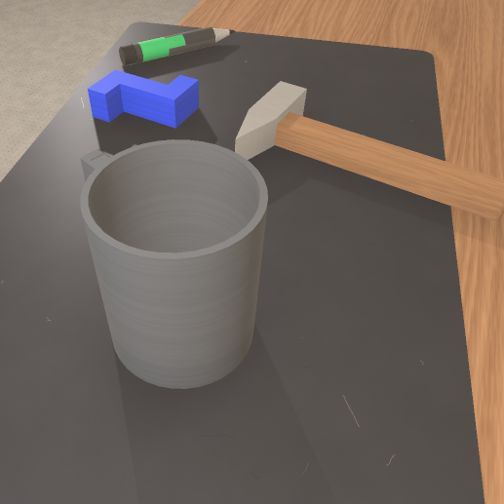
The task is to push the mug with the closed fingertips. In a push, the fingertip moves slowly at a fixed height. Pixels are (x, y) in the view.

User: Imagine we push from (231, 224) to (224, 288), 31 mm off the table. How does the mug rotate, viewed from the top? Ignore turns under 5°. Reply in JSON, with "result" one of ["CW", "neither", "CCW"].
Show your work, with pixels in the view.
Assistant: In the view, it goes mostly down.
The center of mass is at (172, 271). Projected to the push's height, it's at (173, 286).
The push's line passes right of the center of mass.
Pushing down, right of the center of mass, turns it clockwise.
Answer: {"result": "CW"}
